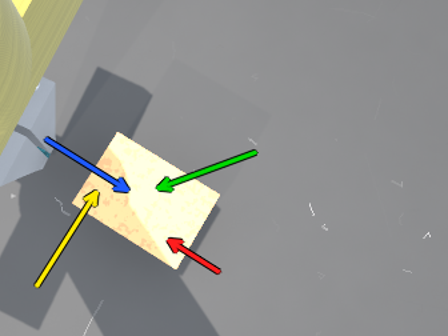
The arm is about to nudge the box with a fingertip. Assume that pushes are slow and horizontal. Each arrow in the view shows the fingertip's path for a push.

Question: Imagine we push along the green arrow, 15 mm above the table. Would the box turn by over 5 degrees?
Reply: No
